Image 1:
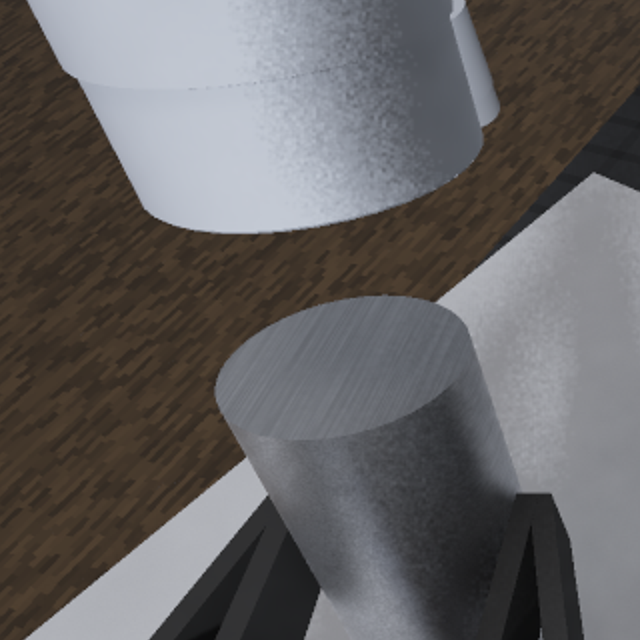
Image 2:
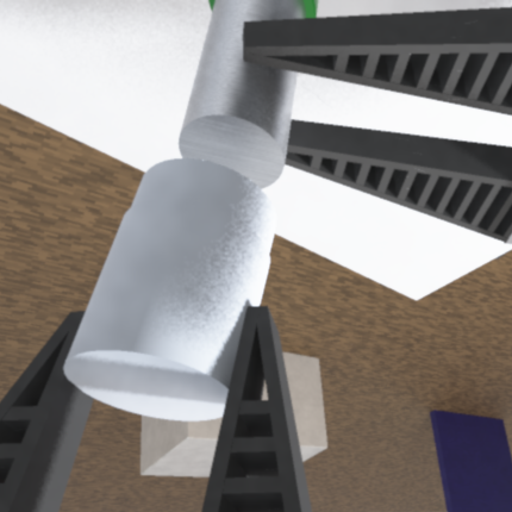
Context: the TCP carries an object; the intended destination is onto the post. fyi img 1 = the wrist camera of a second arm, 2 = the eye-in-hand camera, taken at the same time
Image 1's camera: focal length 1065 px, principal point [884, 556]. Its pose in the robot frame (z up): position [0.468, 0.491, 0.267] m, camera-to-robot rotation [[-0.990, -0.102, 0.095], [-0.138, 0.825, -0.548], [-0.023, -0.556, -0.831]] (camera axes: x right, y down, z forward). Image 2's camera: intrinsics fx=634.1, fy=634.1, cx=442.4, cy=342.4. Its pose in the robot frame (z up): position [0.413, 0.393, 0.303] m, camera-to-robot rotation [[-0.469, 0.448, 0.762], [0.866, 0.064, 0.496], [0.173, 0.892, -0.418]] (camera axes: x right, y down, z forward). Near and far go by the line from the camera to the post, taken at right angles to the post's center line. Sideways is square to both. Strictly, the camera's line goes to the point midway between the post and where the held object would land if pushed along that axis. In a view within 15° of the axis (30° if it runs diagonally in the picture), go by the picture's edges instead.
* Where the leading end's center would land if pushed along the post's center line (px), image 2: [224, 140]
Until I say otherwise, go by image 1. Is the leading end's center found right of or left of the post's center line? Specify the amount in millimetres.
Right, 5 mm
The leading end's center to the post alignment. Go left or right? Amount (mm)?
Left, 5 mm
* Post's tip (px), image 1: [346, 362]
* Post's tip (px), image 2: [232, 155]
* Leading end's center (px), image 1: [319, 164]
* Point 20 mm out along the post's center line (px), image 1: [264, 178]
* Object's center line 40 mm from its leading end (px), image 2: [160, 364]
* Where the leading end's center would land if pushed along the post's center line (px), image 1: [394, 350]
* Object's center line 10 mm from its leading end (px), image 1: [274, 46]
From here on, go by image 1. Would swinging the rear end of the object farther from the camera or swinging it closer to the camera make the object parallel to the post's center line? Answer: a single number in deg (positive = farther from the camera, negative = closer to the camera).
-4
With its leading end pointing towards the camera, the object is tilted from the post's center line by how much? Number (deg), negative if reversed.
4
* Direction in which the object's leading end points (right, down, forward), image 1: [0.03, 0.74, 0.67]
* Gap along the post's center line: 20 mm
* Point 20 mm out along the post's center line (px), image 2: [219, 218]
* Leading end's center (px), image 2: [210, 205]
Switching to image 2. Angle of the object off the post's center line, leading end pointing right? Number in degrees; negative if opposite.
4
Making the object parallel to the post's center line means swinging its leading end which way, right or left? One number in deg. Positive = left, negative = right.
4
